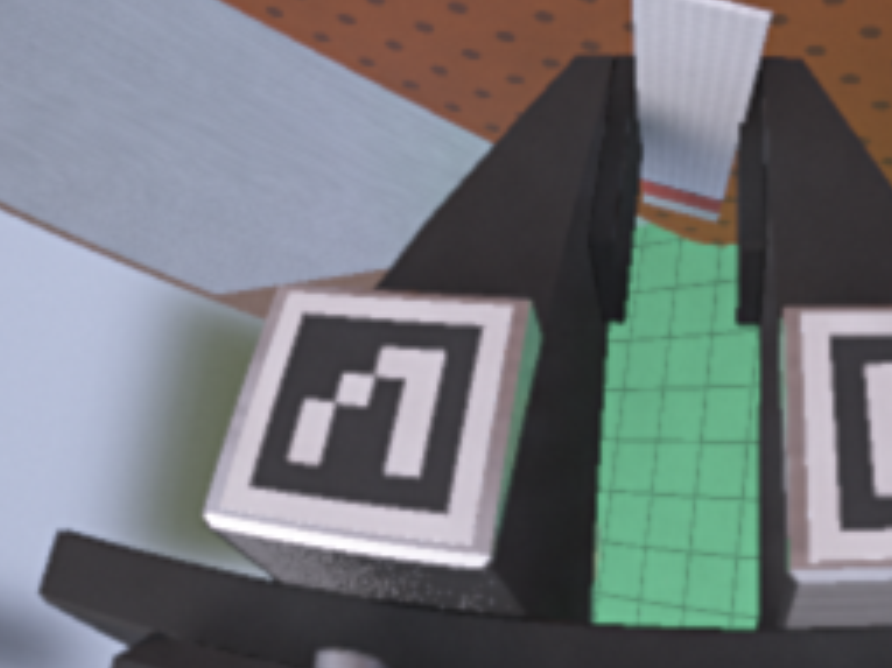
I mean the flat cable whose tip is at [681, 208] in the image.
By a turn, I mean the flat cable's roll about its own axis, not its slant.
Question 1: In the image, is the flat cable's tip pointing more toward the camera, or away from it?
Away
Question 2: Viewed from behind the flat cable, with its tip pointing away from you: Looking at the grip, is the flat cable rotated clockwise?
Yes
